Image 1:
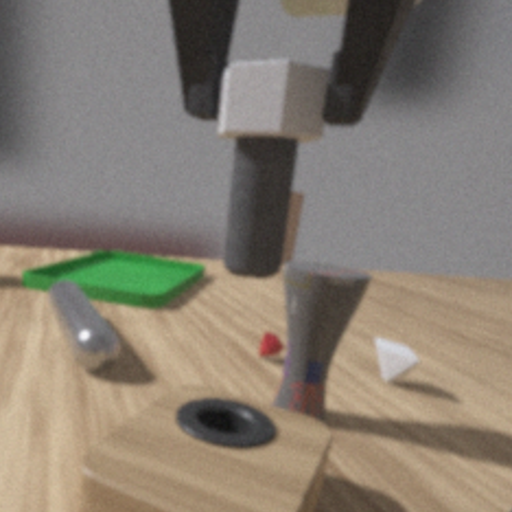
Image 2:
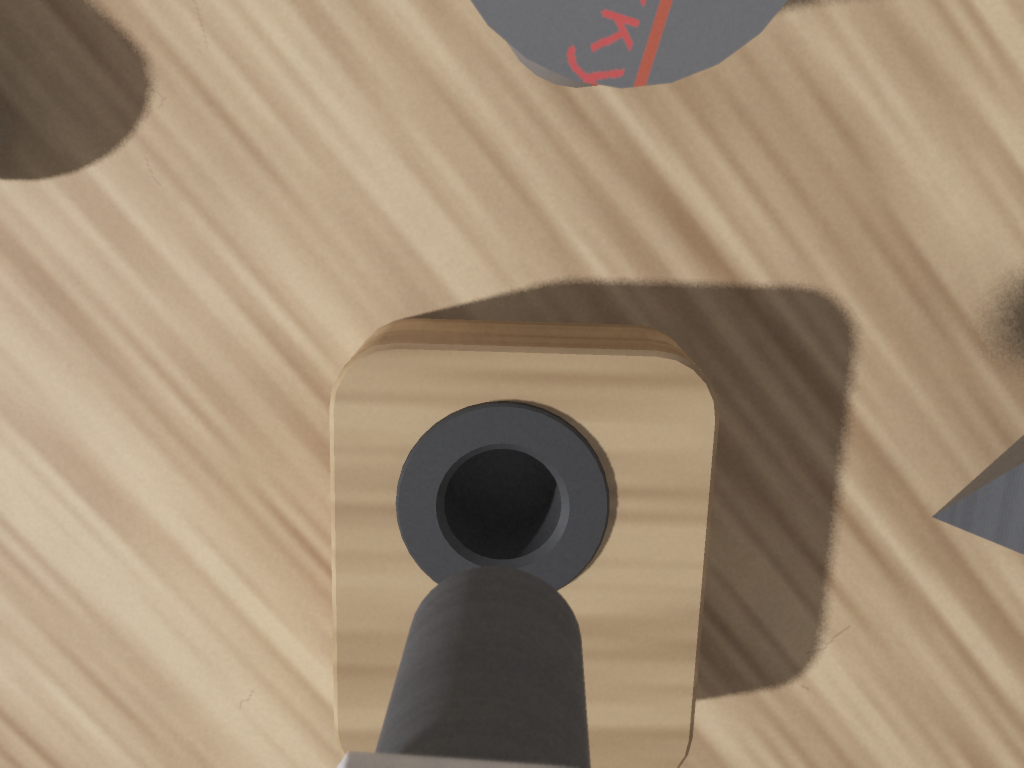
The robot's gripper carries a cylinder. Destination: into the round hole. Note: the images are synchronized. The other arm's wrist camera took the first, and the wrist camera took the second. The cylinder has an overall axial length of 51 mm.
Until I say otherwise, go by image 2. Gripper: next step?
Move the cylinder 4 mm to the far side. Then slide it straight in.
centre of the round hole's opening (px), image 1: (225, 418)
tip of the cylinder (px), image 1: (250, 274)
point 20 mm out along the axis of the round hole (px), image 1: (235, 357)
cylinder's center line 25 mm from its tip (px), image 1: (261, 181)
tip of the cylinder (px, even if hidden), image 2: (496, 635)
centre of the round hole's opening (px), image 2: (502, 507)
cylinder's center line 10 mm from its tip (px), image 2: (490, 693)
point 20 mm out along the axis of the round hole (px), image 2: (501, 566)
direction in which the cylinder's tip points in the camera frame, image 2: [0.03, -0.24, 0.97]
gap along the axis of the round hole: 44 mm
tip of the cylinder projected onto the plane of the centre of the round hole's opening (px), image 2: (501, 483)
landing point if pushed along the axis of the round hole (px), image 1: (228, 414)
